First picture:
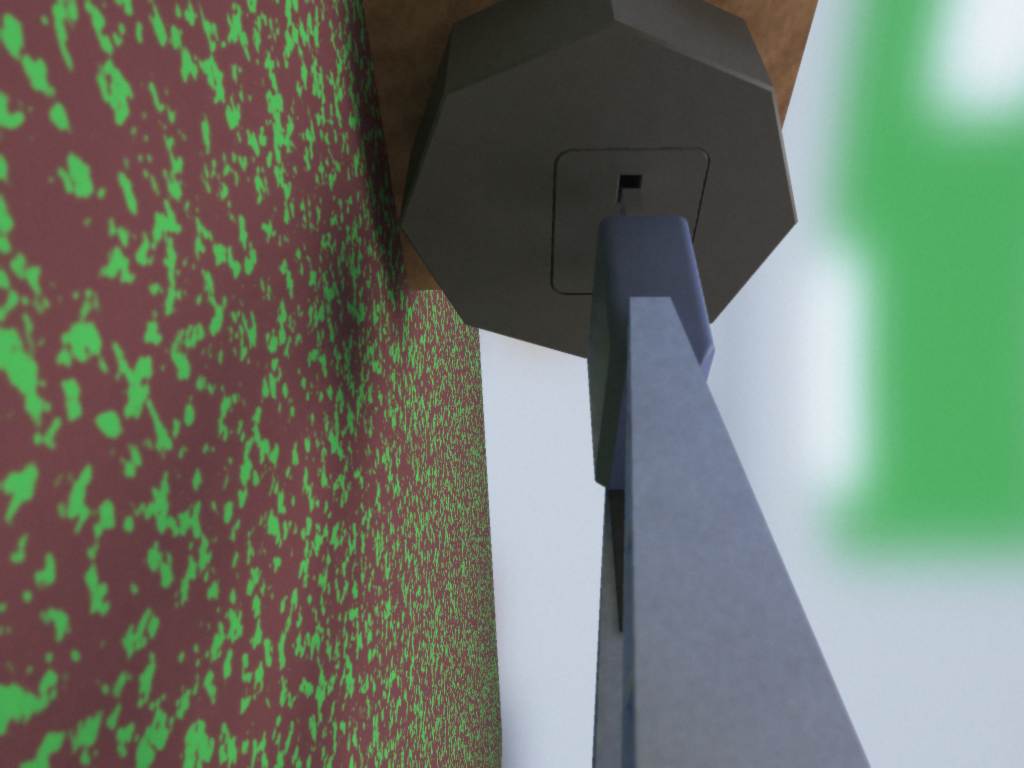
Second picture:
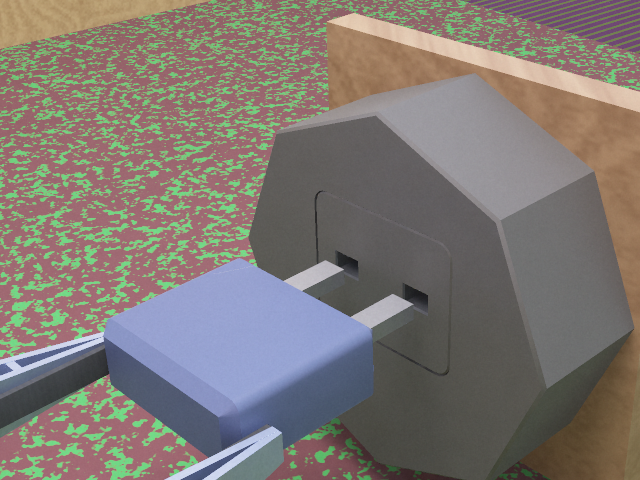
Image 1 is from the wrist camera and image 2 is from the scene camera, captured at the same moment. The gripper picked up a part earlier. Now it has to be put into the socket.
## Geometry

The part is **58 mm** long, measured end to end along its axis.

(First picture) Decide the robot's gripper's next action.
It's lined up and straight, so push it straight in.
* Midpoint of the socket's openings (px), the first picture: (624, 227)
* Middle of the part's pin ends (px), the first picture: (625, 237)
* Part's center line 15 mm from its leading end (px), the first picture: (630, 279)
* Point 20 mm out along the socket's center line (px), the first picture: (632, 283)
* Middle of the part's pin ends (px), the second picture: (369, 288)
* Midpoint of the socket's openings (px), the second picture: (379, 281)
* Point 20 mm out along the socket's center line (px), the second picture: (316, 315)
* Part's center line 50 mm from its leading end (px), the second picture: (195, 381)
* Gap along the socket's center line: 4 mm
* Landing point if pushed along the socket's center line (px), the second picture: (380, 282)
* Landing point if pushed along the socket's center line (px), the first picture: (623, 228)
